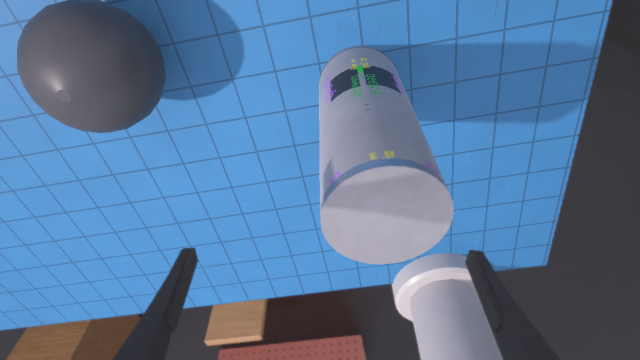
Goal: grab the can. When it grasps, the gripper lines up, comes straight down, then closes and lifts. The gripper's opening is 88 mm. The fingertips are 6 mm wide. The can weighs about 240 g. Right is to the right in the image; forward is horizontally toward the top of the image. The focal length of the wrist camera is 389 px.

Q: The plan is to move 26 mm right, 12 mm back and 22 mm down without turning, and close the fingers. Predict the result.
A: The fingers miss it, and close on air.
